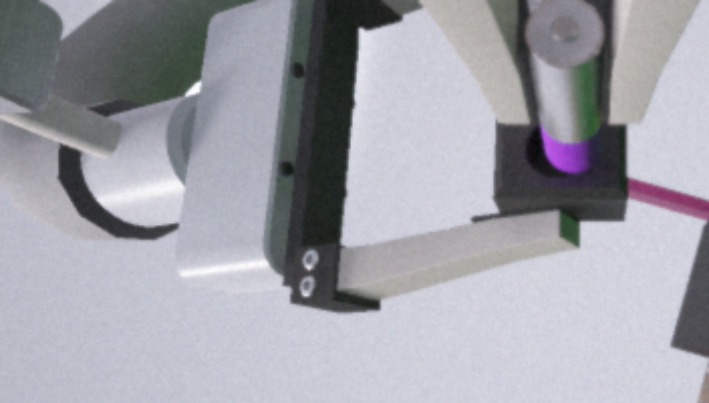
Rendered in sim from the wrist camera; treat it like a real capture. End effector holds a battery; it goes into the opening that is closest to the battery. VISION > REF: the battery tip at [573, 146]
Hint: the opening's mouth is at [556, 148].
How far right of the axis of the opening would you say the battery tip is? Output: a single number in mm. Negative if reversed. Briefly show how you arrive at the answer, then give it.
Tip at [573, 146], opening at [556, 148]
Gap along the axis ≈ 0.8 mm
Pushed straight in, it lands at [573, 147]
Its miss has a component of 17.2 px right
Scale that way ≈ 3.94 px/mm
Offset = 17.2 / 3.94 = 4.4 mm
=> +4.4
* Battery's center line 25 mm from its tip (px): [569, 98]
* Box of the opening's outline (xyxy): [526, 120, 586, 176]
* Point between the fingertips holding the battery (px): [570, 94]
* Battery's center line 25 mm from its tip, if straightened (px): [569, 98]
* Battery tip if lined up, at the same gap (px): [556, 147]
